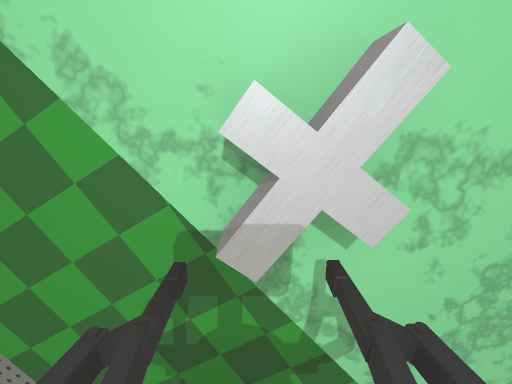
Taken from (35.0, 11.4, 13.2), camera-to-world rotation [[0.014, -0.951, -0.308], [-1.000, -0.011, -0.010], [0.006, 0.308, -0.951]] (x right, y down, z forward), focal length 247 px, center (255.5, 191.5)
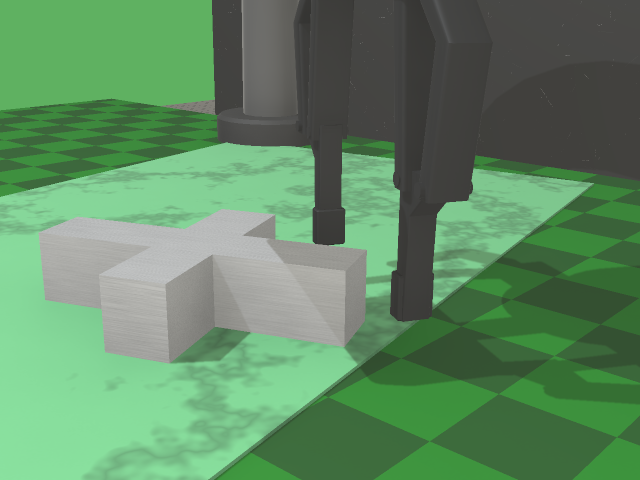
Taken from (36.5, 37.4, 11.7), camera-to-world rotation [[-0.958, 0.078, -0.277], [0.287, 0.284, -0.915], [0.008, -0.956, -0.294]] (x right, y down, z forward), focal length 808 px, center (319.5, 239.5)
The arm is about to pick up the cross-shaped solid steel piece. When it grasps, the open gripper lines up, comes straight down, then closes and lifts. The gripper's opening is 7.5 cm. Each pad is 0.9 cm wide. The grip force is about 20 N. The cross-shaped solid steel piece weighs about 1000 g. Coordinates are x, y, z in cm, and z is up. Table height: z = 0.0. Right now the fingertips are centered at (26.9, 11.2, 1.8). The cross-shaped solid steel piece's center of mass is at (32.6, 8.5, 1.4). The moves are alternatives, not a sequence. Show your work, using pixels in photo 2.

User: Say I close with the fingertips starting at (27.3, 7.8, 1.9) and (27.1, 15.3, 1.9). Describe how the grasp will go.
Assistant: Open fingertips: (327, 246) and (402, 315)
Their height above the table: 1.9 cm
Way in: clear.
The fingers overlap it by 0.9 cm from their tips.
They meet a corner or a slope.
That's too steep for friction to hold.
Answer: It slips out as the fingers close.

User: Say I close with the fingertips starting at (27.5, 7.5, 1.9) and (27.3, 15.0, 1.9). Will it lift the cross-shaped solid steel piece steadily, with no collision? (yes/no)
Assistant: Open fingertips: (320, 243) and (393, 310)
Their height above the table: 1.9 cm
Way in: clear.
The fingers overlap it by 0.9 cm from their tips.
They meet a corner or a slope.
That's too steep for friction to hold.
Answer: no

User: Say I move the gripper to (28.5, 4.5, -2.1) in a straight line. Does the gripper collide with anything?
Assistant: Path of the gripper's tip: (364, 274) to (278, 312)
Height above the table: 1.8 cm to -2.1 cm
After 2.8 cm, a finger hits the cross-shaped solid steel piece at (349, 327).
Answer: Yes
